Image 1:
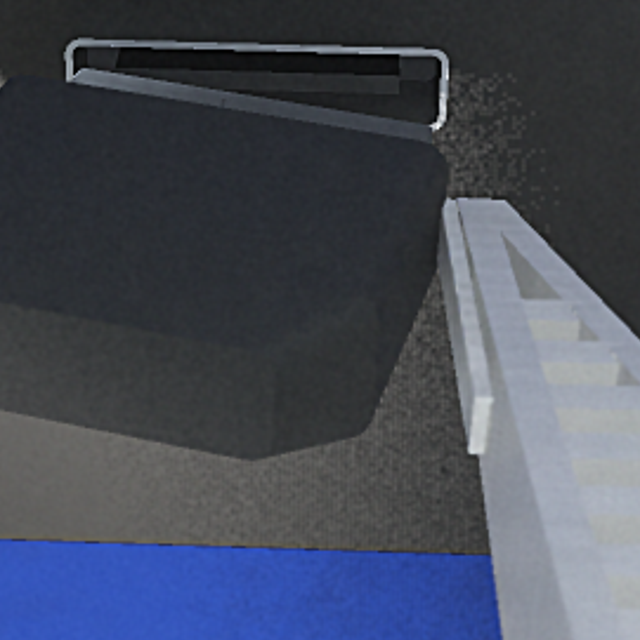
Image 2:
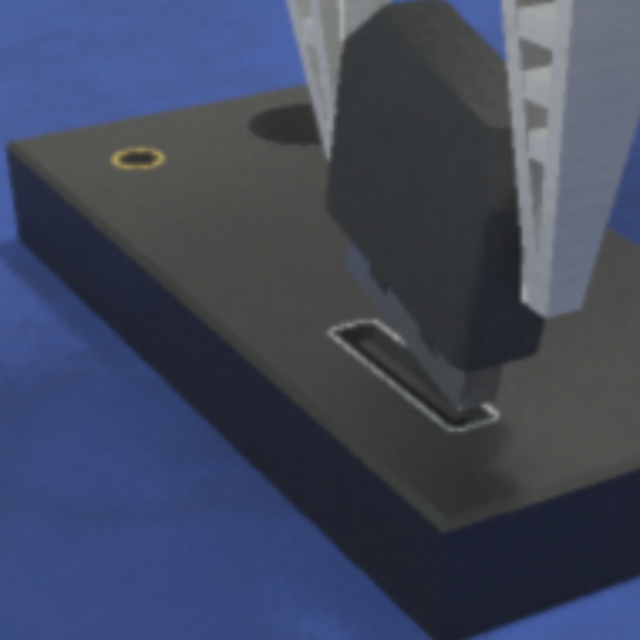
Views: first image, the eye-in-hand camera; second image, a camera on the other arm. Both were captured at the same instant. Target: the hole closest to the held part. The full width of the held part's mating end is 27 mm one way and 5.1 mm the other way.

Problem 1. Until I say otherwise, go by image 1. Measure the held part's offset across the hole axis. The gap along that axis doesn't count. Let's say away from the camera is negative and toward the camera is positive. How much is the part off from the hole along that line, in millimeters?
-1.0 mm
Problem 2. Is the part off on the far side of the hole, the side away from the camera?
Yes
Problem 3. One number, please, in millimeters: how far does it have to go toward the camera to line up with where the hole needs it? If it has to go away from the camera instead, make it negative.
+1.0 mm
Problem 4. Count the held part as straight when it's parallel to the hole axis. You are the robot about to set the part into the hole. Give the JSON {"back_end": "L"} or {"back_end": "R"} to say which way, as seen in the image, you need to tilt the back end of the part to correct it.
{"back_end": "R"}
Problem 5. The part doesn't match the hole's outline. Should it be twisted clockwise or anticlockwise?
anticlockwise
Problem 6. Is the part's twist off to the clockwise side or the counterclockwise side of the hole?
clockwise
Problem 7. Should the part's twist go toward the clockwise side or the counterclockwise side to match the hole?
counterclockwise
